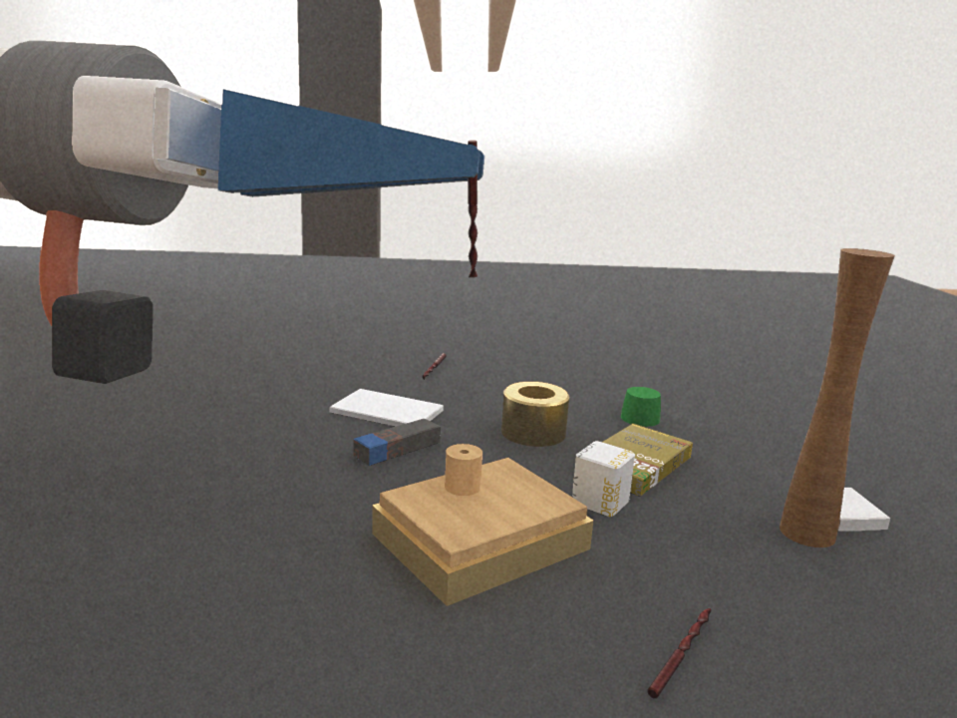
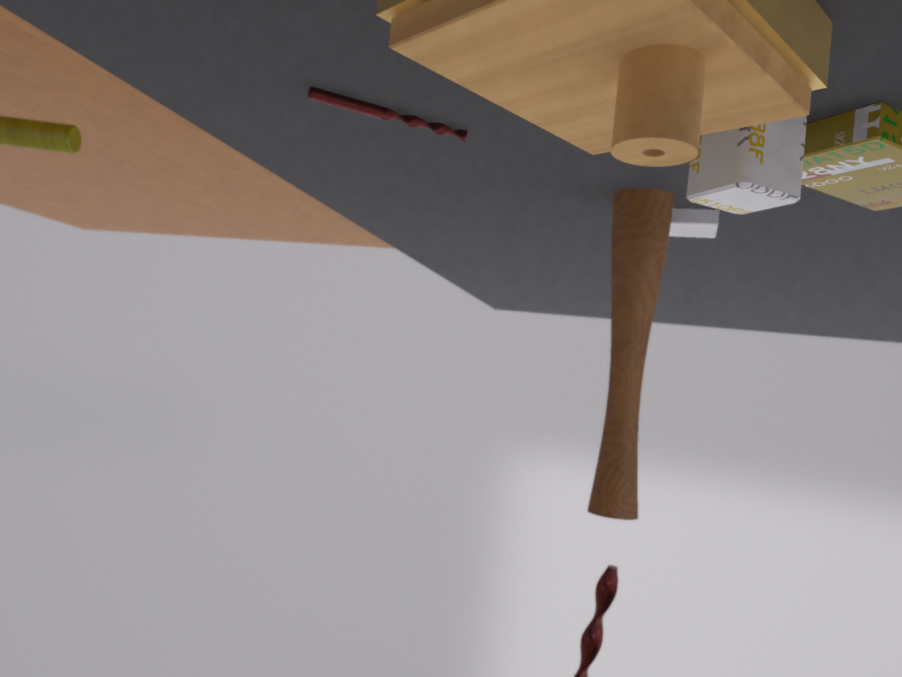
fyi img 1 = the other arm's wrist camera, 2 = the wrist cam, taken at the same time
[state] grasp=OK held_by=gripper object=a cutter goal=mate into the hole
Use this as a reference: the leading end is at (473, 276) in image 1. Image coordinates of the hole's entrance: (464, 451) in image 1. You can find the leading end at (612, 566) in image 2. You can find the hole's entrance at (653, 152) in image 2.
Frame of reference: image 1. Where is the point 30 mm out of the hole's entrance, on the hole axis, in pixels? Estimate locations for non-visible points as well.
(467, 388)
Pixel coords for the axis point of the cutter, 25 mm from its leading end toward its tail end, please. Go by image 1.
(472, 217)
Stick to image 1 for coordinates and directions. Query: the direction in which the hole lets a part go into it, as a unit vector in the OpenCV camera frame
[-0.05, 0.95, 0.31]
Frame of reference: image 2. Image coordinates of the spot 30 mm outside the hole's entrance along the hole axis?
(638, 307)
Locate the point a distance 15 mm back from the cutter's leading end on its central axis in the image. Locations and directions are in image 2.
(590, 645)
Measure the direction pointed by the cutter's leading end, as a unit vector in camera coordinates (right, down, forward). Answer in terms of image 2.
[0.30, -0.95, 0.07]
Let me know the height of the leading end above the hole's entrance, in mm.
79.0 mm
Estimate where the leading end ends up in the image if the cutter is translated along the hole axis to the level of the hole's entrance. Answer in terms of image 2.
(653, 153)
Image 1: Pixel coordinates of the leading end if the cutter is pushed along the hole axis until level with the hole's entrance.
(464, 451)
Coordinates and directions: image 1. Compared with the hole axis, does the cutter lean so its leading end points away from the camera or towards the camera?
away
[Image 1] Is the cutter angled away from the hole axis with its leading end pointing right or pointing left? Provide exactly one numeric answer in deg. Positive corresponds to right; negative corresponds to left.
3
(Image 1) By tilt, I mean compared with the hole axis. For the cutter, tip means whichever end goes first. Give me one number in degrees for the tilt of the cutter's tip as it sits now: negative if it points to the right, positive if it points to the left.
-3°
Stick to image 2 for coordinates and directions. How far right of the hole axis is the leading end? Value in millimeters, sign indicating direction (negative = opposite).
-0.1
